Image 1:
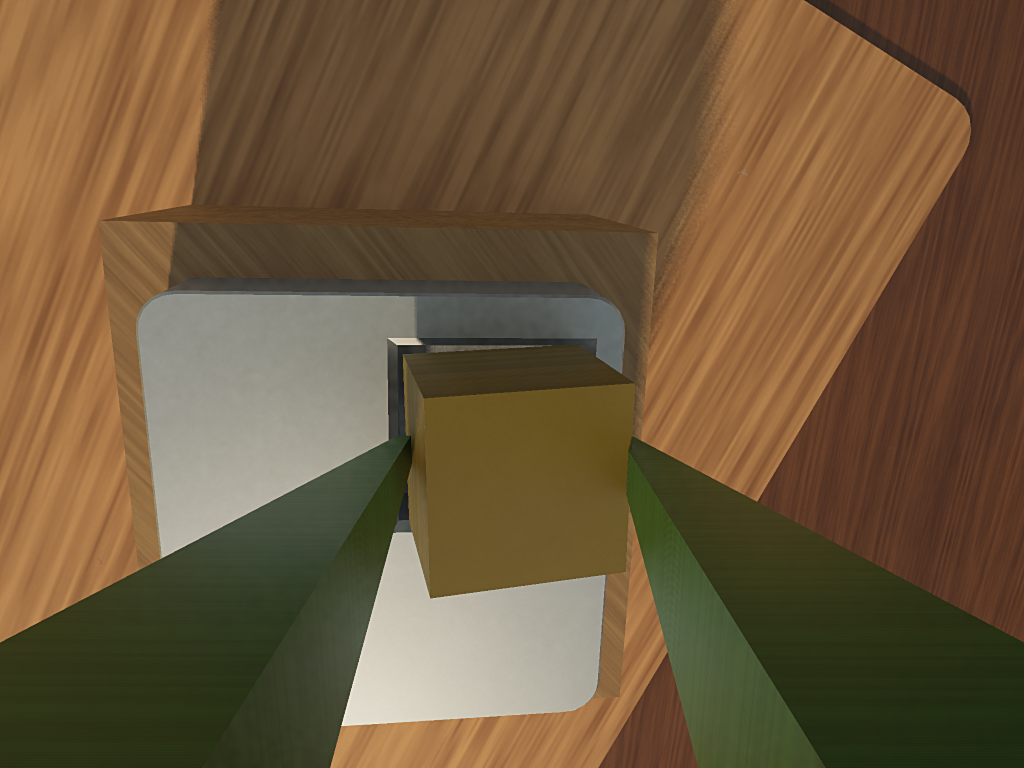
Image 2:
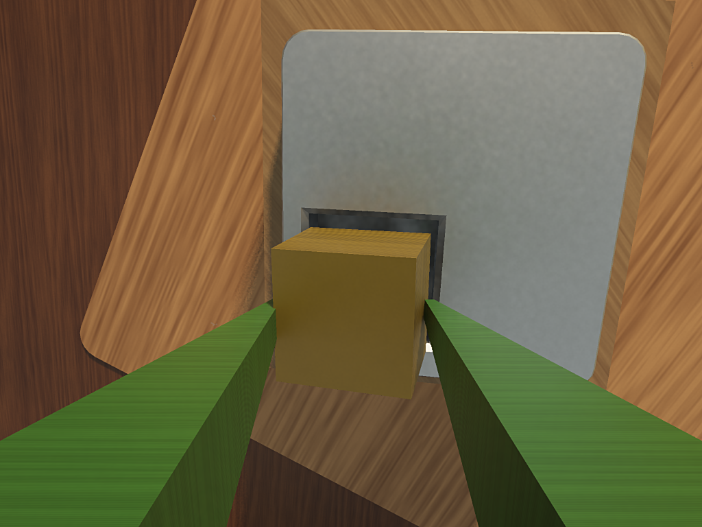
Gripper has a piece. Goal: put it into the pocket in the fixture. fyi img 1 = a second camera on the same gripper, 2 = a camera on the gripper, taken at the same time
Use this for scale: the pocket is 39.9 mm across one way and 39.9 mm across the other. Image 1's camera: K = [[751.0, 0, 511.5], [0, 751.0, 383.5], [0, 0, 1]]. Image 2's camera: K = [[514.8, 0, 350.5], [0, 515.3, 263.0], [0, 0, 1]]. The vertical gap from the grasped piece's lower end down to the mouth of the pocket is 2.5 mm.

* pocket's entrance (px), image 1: (491, 437)
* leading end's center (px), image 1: (493, 433)
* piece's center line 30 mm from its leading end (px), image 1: (531, 490)
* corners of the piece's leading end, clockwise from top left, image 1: (402, 354), (577, 344), (573, 503), (409, 522)
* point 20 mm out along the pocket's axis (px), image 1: (502, 473)
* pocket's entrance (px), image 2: (369, 281)
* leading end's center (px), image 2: (368, 289)
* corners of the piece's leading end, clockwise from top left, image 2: (310, 227), (430, 233), (425, 351), (312, 338)
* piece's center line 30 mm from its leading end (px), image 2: (341, 323)
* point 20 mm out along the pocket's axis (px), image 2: (361, 302)
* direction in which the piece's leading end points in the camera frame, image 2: [0.26, -0.24, 0.93]
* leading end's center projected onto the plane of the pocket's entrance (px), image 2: (369, 286)
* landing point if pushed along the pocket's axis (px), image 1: (491, 429)
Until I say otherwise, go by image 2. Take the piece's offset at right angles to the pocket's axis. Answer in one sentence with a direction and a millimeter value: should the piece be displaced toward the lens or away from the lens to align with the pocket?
It should be displaced 1.7 mm toward the lens.
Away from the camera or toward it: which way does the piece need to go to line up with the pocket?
toward
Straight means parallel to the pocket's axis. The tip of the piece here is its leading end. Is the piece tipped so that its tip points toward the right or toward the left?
Its tip points toward the right.
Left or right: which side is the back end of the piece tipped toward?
Left
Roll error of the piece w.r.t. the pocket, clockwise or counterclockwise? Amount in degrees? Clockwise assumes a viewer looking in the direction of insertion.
counterclockwise, 2°
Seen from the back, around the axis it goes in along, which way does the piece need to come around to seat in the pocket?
Clockwise
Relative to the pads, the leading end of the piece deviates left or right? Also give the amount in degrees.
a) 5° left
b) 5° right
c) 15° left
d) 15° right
d
